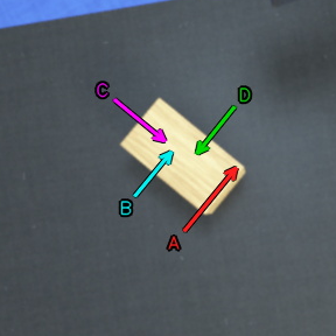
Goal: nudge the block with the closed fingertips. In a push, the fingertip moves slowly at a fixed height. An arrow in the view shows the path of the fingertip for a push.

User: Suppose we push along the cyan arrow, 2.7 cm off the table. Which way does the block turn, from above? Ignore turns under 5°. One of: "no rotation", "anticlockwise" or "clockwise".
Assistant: clockwise
